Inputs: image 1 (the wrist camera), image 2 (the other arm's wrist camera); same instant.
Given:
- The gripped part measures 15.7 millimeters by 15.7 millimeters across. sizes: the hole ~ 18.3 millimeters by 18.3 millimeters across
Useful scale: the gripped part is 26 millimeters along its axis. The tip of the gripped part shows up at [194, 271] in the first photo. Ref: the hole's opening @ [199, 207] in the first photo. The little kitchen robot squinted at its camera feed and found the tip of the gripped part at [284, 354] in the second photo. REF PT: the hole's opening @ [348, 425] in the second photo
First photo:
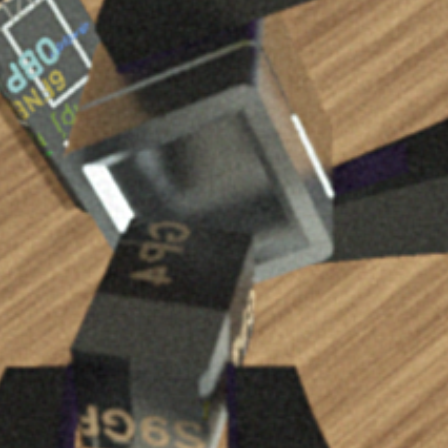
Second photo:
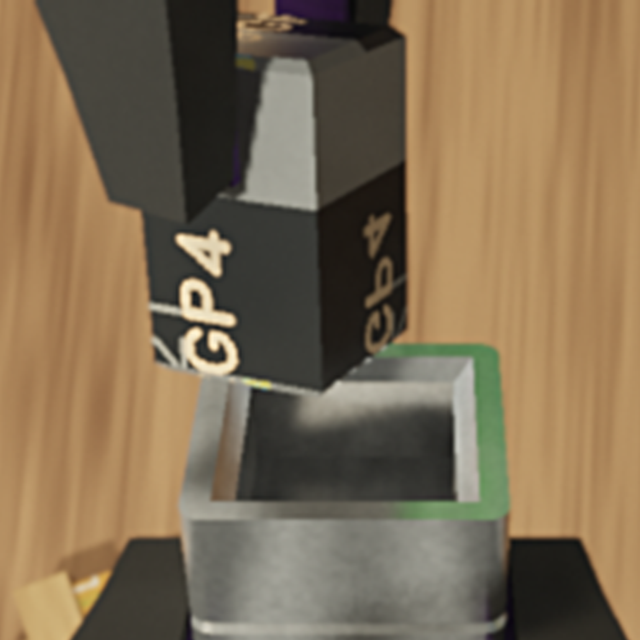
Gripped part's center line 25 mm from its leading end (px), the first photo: [142, 408]
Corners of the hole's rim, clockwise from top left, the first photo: [101, 173], [235, 122], [295, 240], [167, 285]
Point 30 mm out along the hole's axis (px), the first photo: [179, 355]
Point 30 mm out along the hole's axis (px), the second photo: [338, 84]
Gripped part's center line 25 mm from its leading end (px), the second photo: [270, 48]
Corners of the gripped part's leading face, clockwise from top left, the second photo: [168, 369], [254, 316], [395, 339], [318, 397]
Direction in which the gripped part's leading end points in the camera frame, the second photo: [0.00, 0.86, 0.50]
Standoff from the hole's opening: 5.2 mm
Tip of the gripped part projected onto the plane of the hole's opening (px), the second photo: [287, 405]
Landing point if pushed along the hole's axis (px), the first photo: [197, 248]
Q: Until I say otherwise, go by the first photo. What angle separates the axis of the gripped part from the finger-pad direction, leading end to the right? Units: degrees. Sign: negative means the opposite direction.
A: 13.5
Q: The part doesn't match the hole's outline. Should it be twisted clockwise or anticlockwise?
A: anticlockwise
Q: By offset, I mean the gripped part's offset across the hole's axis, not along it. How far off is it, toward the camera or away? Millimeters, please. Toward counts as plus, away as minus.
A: -6.1 mm
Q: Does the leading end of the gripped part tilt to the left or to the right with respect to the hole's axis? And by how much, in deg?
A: Right, 8.6°
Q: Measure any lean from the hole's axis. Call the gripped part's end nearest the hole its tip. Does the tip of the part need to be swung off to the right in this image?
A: No.
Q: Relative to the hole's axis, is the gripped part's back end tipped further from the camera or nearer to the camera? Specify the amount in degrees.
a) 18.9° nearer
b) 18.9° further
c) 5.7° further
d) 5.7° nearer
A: c
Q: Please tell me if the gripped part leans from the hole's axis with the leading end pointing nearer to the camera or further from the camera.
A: Nearer
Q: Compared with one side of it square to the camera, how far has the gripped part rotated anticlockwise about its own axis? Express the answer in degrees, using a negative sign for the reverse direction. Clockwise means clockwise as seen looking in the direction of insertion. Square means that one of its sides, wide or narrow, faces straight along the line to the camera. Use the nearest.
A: 17.0
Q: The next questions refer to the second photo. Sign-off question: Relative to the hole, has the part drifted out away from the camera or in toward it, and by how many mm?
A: Out away from the camera, 3.3 mm
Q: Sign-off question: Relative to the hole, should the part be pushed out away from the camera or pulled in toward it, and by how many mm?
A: In toward the camera, 3.3 mm
